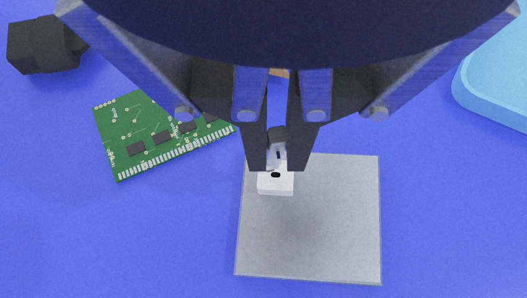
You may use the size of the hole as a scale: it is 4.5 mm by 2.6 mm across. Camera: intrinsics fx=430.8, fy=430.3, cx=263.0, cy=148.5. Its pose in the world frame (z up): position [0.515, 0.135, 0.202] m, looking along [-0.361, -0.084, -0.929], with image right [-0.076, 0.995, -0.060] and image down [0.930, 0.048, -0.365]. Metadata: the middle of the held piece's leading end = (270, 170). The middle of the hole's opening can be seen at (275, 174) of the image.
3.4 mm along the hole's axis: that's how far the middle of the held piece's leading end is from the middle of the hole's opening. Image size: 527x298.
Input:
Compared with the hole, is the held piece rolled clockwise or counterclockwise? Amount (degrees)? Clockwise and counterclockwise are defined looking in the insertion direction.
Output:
Unclear from this view: probably between 1.0° clockwise and 27.0° counterclockwise. I'd look again from closer, or from another side.
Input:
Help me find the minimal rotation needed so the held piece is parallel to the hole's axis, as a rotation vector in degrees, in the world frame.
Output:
[5, -8, 0]
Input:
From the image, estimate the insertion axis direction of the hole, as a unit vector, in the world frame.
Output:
[0.00, 0.00, -1.00]
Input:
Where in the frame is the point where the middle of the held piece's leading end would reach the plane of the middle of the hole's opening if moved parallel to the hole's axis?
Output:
(270, 172)
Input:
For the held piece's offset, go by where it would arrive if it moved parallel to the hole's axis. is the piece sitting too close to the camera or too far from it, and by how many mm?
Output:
too far from the camera, 1.4 mm
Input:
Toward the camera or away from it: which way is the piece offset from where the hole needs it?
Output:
Away
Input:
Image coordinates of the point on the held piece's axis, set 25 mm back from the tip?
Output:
(272, 158)
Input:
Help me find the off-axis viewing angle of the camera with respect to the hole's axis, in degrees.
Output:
18.1°
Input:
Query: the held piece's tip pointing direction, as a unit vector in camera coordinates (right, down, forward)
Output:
[-0.02, 0.23, 0.97]
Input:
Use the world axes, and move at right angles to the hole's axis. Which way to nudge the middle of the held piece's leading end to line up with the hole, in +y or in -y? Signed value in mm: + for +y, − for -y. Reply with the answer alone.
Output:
2.4
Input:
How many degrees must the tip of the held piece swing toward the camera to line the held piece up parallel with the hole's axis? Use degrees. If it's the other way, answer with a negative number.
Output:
8.9
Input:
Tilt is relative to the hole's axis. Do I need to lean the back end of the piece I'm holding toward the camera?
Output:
No.
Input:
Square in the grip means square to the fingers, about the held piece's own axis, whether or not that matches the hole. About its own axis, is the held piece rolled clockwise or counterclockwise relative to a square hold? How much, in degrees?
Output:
Hard to tell from this view: probably between 5.0° clockwise and 23.0° counterclockwise. A closer look or another angle would help.
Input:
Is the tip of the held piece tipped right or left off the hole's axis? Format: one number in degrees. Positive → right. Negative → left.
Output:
-3.9
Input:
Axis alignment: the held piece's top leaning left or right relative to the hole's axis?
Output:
right
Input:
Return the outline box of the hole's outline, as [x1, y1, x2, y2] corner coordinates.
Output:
[270, 171, 280, 177]
